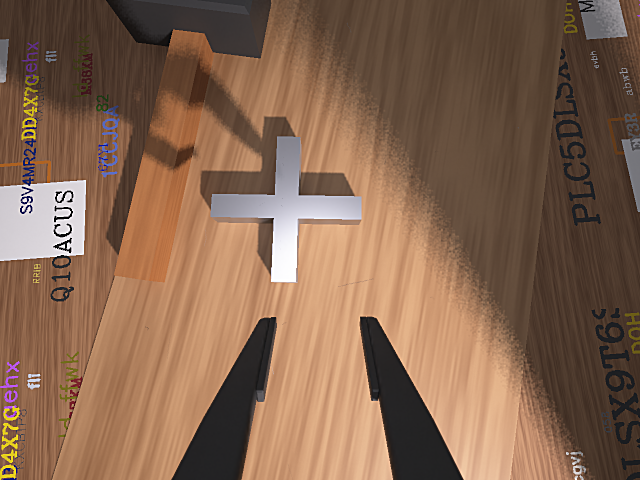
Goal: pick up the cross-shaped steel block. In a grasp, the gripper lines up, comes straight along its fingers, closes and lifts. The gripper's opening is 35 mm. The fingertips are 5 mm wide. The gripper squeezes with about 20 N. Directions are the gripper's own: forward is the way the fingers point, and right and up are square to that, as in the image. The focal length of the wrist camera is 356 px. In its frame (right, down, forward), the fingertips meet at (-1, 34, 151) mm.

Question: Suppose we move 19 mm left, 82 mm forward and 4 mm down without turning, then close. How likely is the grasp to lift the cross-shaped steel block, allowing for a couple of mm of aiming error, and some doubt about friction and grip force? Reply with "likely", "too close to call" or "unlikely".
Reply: too close to call
